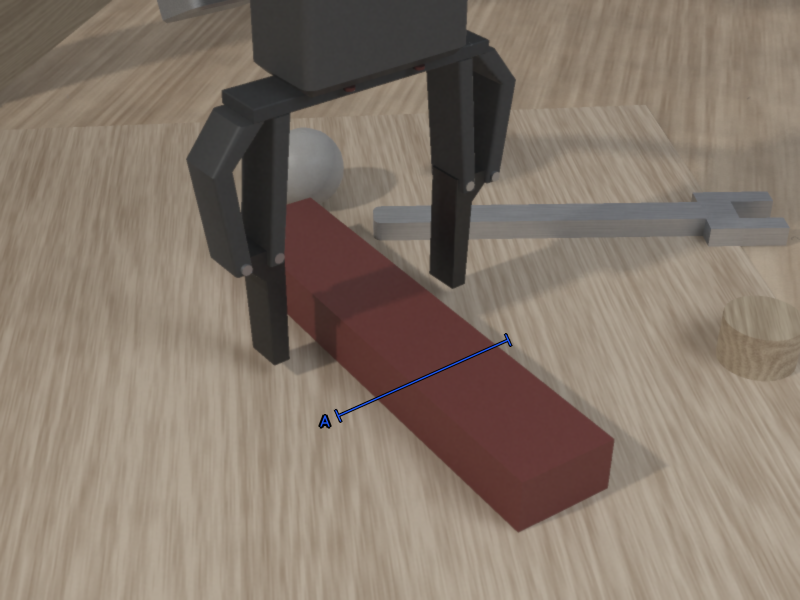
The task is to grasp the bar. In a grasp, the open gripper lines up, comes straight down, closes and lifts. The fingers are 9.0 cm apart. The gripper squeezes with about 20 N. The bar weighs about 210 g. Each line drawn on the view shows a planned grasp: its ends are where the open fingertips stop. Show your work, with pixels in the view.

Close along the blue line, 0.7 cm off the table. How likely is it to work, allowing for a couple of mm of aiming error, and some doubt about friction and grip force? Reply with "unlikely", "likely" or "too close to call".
Open fingertips: (338, 415) and (508, 339)
Way in: clear.
The fingers overlap it by 1.7 cm from their tips.
Width at the pads: 4.4 cm
Once gripped, the pads press on it head-on.
Weight: about 210 g
Center of mass: (398, 339), 2.3 cm horizontally from the middle of where it's gripped
The pads can hold that.
Answer: likely
